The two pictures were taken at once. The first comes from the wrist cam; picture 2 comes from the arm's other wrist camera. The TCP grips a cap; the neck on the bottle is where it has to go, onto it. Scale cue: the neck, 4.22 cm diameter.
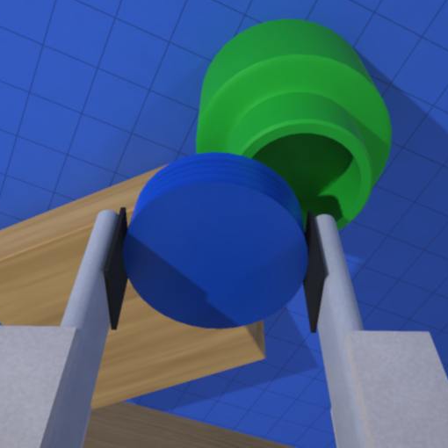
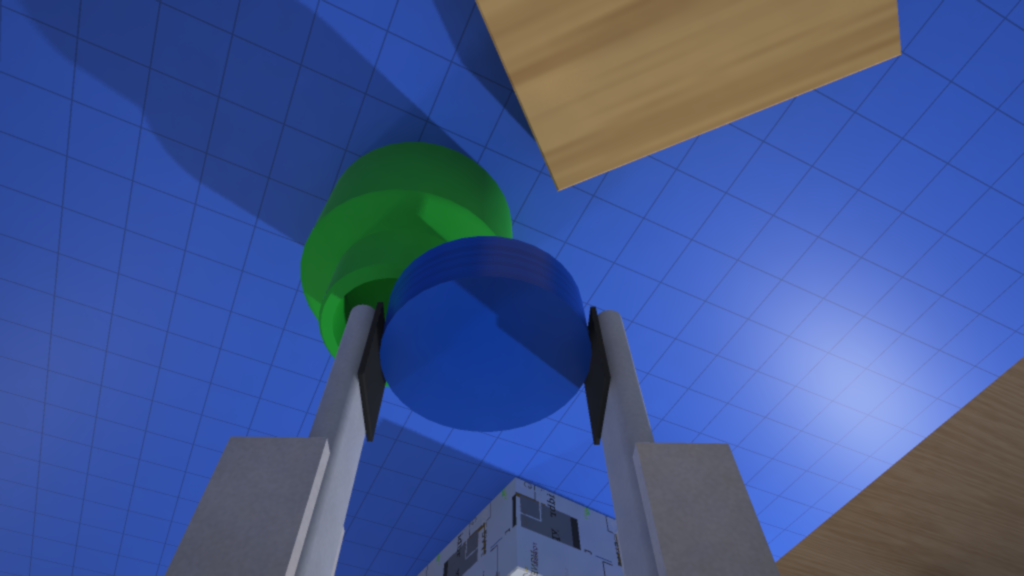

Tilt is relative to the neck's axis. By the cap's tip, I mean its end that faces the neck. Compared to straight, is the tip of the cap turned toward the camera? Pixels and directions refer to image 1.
No
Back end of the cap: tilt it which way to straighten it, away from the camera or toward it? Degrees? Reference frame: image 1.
Away from the camera, 2.7°
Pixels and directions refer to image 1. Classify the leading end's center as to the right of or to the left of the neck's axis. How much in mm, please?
Left, 25 mm
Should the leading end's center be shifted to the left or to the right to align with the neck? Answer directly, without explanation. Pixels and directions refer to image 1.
Right
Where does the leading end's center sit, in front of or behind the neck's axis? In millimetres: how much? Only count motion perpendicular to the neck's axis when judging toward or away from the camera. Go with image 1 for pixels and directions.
Behind, 7 mm
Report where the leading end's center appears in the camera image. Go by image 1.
(217, 227)
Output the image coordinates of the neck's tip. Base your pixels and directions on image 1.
(300, 186)
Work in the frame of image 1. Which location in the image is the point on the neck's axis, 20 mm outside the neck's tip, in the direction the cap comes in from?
(309, 228)
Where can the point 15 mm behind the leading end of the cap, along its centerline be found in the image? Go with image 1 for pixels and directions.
(215, 259)
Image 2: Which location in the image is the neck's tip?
(397, 332)
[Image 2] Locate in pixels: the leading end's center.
(486, 317)
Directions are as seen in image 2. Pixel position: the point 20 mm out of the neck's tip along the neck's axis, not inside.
(386, 383)
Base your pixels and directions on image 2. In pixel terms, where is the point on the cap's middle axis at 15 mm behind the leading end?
(486, 358)
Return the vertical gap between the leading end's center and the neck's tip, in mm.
7 mm
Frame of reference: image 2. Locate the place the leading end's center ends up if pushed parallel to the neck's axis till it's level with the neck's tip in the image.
(486, 302)
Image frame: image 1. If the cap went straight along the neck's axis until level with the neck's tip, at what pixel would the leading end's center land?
(218, 213)
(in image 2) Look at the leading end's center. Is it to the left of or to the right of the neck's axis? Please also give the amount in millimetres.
Right, 22 mm
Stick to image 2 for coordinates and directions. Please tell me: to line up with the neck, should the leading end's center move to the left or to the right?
Left
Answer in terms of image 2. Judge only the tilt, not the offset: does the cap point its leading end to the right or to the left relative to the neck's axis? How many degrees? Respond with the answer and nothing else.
Left, 1.6 degrees
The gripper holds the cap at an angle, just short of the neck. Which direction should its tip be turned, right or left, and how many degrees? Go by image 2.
Right, 1.6 degrees
